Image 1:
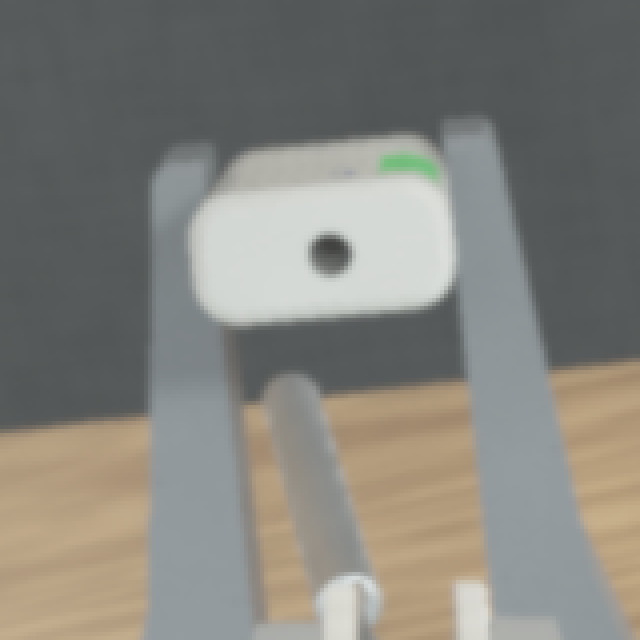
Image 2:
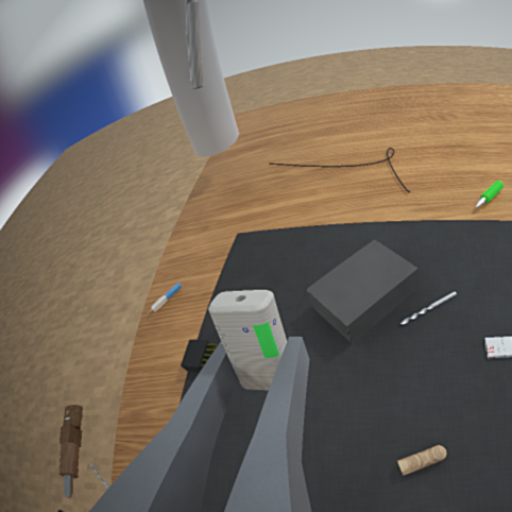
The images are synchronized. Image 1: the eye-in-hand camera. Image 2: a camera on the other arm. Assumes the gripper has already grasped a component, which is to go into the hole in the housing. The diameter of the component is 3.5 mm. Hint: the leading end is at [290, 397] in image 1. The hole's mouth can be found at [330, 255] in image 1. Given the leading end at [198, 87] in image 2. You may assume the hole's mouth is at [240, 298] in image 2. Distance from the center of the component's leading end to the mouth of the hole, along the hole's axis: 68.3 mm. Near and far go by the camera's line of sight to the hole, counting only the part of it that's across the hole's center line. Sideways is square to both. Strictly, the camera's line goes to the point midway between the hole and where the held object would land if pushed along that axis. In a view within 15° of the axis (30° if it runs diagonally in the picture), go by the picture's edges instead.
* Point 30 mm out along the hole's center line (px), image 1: [315, 312]
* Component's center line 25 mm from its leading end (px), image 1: [349, 606]
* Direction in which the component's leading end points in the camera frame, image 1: [-0.12, -0.25, 0.96]
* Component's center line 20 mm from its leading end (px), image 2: [192, 20]
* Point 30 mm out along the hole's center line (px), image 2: [216, 213]
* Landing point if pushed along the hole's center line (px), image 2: [242, 296]
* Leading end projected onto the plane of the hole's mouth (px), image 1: [330, 240]
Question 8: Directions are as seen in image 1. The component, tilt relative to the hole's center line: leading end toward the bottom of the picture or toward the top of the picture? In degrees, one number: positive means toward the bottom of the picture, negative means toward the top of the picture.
-14
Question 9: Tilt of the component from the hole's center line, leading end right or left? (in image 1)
Left
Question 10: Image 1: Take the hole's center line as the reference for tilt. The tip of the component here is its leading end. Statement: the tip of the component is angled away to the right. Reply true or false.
false
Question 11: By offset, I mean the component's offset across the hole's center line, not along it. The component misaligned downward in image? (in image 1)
No
